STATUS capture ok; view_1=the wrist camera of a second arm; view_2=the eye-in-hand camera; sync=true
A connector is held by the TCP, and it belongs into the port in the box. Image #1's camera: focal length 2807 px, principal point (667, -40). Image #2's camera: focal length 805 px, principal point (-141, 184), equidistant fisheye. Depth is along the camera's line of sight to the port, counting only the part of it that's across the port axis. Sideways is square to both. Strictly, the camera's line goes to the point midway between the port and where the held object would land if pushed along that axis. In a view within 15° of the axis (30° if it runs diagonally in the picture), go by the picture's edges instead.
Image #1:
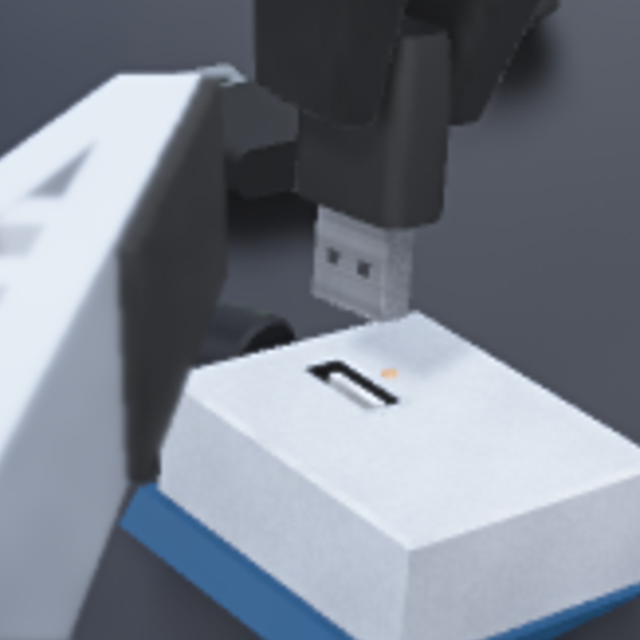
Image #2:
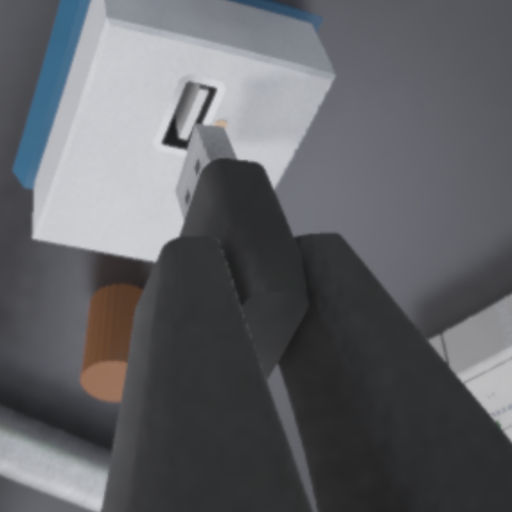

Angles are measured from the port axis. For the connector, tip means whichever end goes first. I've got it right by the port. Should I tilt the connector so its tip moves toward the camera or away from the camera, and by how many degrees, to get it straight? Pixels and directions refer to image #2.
Tip toward the camera, 3°
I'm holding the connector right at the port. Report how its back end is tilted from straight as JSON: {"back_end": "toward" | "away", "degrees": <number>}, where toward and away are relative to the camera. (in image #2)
{"back_end": "toward", "degrees": 3}
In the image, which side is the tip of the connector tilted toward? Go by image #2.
Left
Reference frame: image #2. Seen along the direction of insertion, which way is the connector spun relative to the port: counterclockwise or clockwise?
It's spun counterclockwise.
